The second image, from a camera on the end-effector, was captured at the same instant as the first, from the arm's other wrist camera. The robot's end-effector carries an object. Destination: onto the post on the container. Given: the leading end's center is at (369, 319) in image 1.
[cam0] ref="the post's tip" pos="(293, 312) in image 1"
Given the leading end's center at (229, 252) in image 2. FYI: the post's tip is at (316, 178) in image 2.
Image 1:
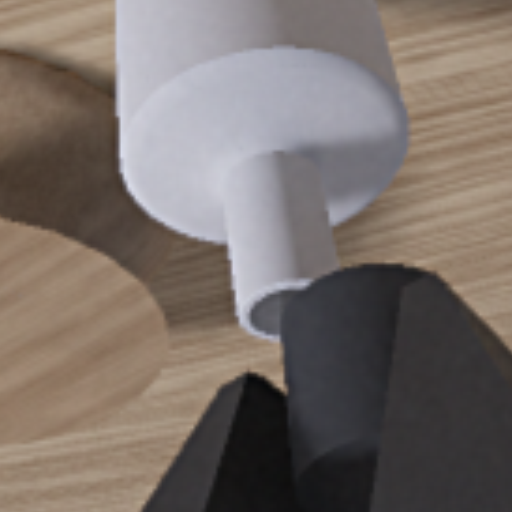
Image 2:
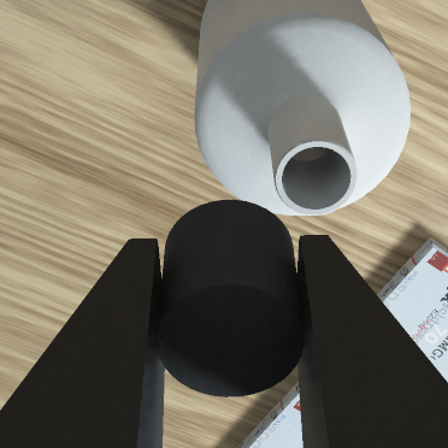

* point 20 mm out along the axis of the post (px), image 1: (320, 468)
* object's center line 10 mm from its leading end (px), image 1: (382, 401)
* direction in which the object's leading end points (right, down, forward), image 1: [-0.12, -0.60, 0.79]
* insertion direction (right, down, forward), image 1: [-0.18, -0.66, 0.73]
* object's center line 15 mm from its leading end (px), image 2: (230, 321)
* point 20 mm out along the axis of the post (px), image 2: (331, 243)
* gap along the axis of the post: 0.0104 m
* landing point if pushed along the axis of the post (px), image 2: (228, 218)
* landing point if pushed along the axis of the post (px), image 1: (352, 237)
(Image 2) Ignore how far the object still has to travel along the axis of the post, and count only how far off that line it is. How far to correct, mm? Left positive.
-13.8 mm
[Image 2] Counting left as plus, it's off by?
13.8 mm
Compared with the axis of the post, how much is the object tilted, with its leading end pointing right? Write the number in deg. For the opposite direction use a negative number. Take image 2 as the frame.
0.8
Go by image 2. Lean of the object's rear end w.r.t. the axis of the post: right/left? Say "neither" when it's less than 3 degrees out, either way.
neither
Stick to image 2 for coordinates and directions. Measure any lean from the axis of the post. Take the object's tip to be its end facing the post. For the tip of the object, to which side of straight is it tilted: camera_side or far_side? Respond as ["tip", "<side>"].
["tip", "camera_side"]
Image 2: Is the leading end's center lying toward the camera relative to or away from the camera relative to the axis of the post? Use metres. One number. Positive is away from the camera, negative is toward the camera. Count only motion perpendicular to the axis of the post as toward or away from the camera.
0.0049
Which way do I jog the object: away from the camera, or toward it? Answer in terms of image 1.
away
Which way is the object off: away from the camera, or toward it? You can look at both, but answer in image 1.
toward
